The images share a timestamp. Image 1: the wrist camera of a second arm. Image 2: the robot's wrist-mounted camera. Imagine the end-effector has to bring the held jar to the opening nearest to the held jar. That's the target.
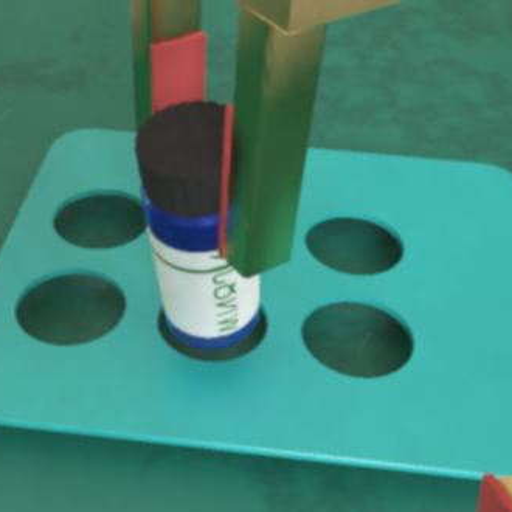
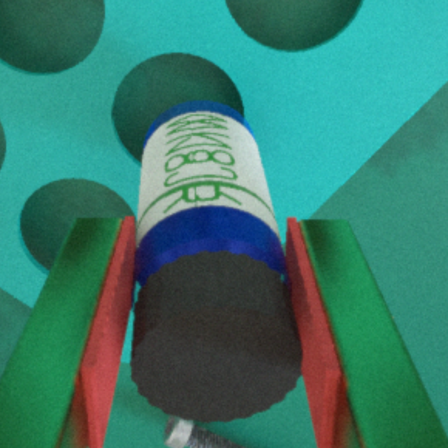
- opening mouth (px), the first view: (212, 319)
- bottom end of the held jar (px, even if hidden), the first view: (212, 314)
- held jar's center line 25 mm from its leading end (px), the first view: (207, 261)
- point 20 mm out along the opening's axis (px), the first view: (214, 274)
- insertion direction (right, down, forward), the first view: [-0.03, 0.65, 0.76]
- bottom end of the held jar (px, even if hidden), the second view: (199, 146)
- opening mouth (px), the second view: (177, 118)
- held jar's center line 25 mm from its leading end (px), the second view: (204, 203)
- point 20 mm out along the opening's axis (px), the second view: (173, 144)
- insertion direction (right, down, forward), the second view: [0.03, -0.34, 0.94]
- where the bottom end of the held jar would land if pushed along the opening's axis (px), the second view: (200, 132)
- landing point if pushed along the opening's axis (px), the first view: (211, 336)
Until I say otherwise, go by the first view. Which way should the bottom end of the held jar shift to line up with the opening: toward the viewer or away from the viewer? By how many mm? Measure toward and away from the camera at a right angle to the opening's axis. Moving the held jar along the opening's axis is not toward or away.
7.6 mm away
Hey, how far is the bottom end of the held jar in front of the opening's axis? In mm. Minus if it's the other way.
7.6
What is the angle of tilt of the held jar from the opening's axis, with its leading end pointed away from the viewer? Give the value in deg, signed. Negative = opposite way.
8
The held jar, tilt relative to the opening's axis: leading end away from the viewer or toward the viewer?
away
